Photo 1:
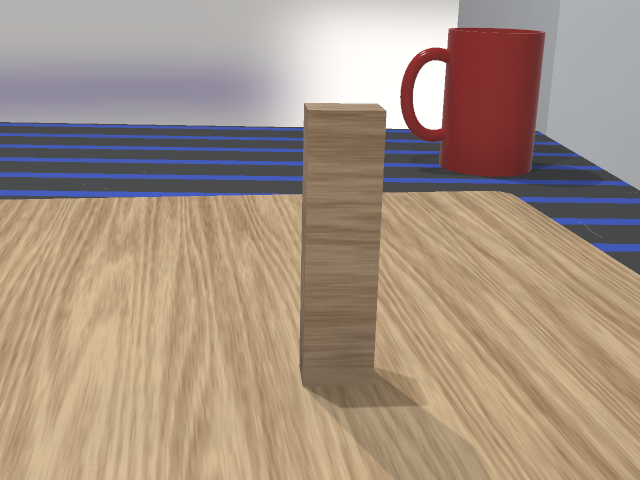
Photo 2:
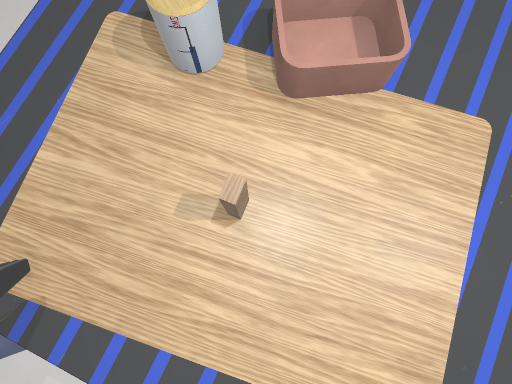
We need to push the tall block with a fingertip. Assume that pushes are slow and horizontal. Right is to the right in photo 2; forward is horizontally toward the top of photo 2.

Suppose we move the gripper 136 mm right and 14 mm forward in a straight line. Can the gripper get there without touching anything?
Yes.
